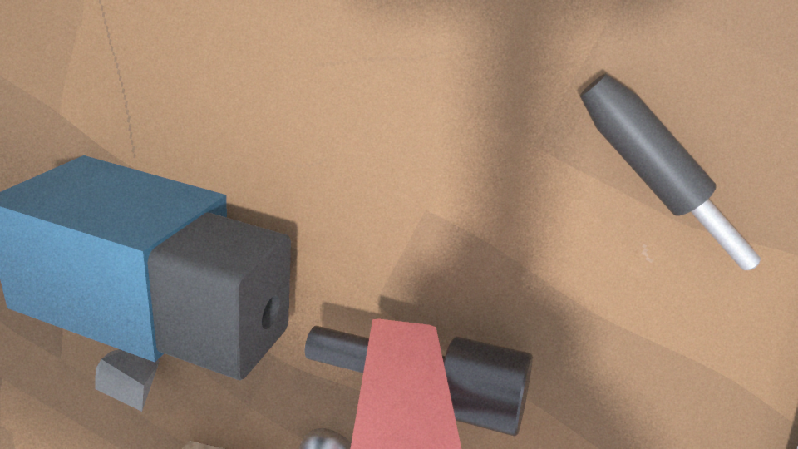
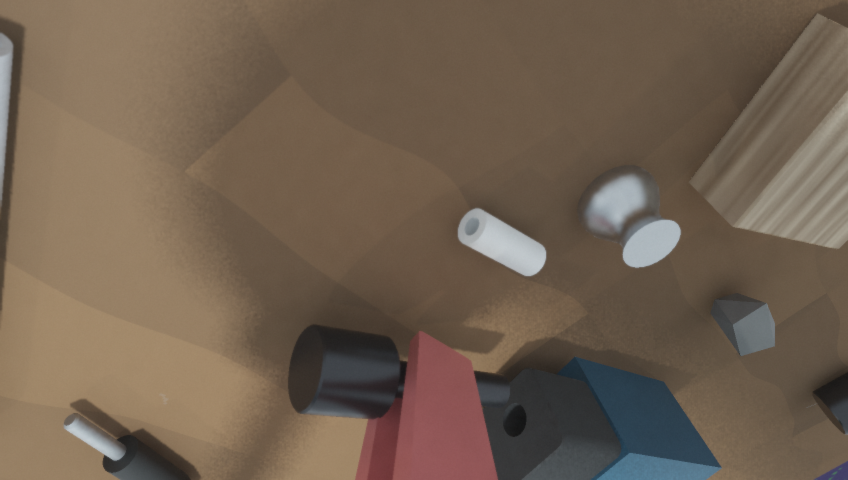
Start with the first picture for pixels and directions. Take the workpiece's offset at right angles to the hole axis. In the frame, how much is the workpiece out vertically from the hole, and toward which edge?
4 mm, toward the bottom edge
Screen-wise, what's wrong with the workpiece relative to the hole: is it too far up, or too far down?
It's too far down on the screen.
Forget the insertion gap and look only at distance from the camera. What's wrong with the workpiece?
Too far from the camera.
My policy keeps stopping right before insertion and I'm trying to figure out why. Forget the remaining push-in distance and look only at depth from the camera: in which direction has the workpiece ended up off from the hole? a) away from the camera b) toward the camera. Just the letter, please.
a
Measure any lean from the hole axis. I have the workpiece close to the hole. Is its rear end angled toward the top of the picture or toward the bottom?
Top
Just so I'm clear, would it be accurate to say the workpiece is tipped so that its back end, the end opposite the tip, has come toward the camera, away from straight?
Yes
